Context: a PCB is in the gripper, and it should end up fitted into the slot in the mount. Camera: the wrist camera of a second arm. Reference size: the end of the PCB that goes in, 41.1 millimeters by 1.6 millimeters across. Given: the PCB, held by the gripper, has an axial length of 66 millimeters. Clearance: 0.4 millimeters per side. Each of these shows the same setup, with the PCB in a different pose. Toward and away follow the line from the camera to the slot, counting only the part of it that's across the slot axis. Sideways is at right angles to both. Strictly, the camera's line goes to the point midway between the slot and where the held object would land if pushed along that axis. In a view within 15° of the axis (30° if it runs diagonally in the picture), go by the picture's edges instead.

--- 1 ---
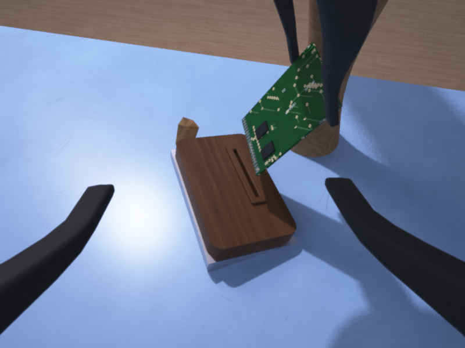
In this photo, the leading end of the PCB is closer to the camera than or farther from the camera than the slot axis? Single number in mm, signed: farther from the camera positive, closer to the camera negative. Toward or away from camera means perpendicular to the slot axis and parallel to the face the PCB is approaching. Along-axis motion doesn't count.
+0.8

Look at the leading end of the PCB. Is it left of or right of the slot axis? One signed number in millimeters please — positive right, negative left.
-2.8
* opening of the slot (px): [245, 171]

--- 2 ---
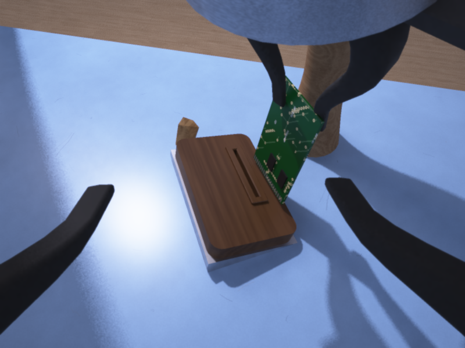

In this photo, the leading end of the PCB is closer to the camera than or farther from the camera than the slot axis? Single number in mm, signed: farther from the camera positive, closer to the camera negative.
-1.4

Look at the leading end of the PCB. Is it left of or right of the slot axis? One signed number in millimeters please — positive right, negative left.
+15.2
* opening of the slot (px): [245, 171]

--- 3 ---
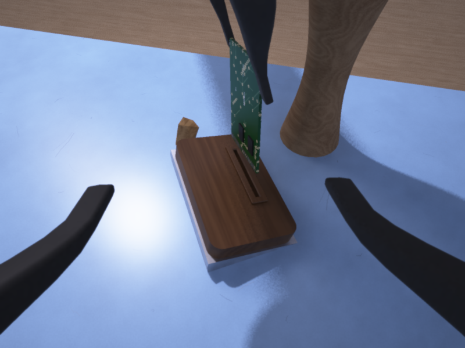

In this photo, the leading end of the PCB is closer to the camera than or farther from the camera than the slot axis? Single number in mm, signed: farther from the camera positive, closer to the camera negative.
+1.6

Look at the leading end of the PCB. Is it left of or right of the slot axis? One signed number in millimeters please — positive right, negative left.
-4.6
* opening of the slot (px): [245, 171]

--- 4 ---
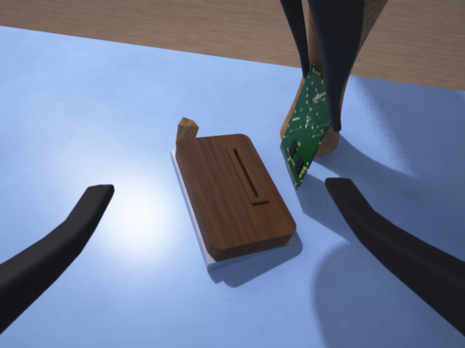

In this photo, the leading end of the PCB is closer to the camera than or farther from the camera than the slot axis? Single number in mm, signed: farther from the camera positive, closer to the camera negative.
+16.8

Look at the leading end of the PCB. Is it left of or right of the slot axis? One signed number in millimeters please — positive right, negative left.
+25.0
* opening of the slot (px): [245, 171]

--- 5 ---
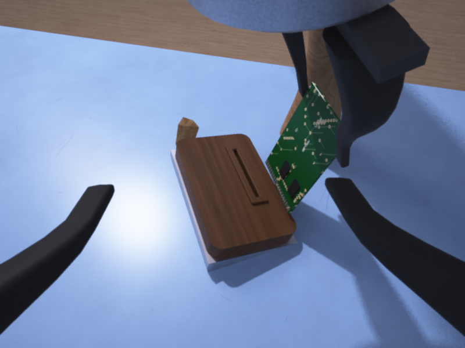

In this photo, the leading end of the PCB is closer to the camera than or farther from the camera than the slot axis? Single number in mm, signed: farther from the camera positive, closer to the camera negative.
-4.4

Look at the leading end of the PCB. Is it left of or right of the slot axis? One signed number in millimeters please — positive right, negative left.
+22.3
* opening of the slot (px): [245, 171]

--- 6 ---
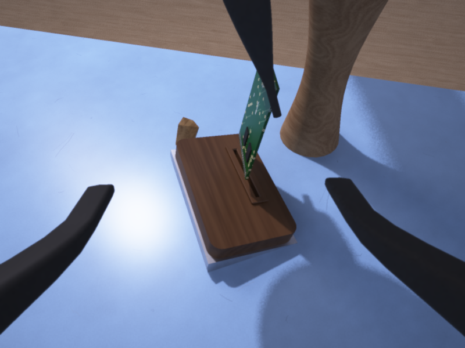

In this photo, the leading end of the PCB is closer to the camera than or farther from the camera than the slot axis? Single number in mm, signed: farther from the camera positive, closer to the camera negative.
+4.1

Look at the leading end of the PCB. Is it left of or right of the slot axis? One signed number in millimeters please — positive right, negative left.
-5.1
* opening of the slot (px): [245, 171]

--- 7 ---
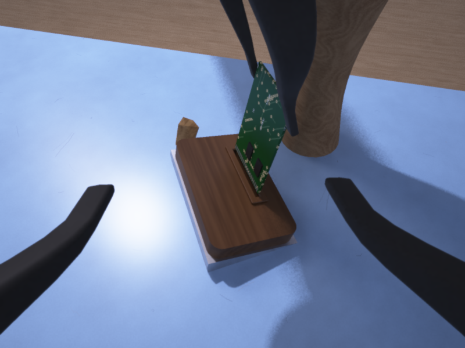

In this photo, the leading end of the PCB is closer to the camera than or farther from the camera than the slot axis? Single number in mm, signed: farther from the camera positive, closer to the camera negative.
0.0

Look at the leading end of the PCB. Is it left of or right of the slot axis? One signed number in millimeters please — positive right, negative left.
0.0
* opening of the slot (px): [245, 171]
